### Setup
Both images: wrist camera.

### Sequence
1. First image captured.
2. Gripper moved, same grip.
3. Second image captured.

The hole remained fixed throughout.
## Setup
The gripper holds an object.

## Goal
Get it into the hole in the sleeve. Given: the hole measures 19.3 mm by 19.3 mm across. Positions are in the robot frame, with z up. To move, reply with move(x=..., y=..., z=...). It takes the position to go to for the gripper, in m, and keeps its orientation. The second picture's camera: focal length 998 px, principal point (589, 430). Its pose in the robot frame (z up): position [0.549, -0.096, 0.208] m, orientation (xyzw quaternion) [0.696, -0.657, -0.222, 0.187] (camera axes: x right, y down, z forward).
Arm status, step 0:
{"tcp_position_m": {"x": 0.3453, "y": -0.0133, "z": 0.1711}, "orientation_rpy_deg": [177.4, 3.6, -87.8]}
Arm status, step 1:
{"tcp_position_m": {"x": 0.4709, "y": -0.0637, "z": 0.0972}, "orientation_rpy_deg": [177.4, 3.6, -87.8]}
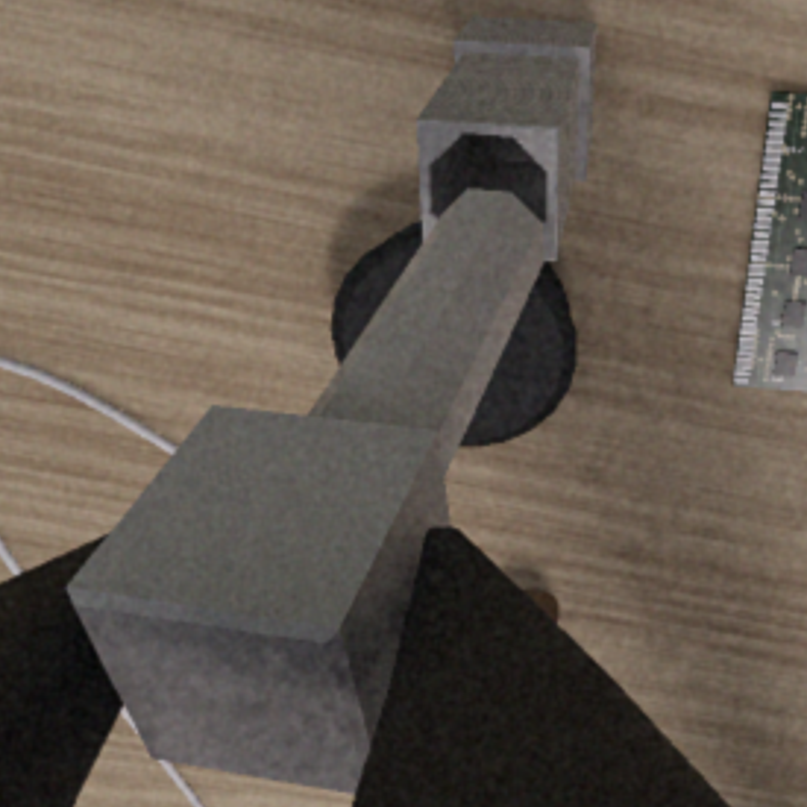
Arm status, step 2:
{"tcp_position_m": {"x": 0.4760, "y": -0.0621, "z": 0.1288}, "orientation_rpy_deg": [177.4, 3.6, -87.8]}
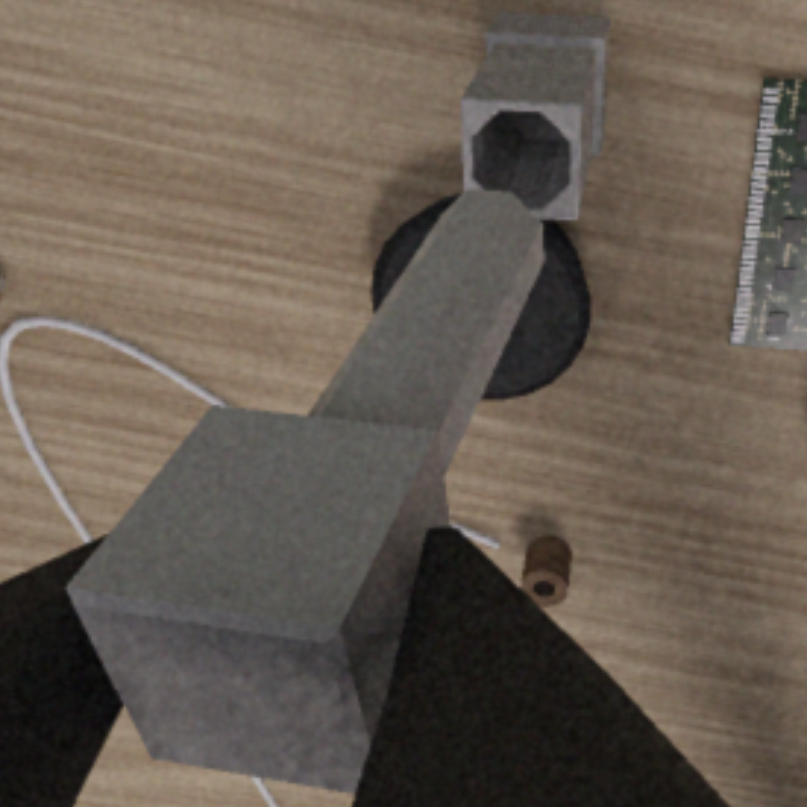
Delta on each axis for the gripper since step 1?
{"x": 0.0051, "y": 0.0016, "z": 0.0316}

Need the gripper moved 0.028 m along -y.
move(x=0.4760, y=-0.0901, z=0.1288)

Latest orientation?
[177.4, 3.6, -87.8]
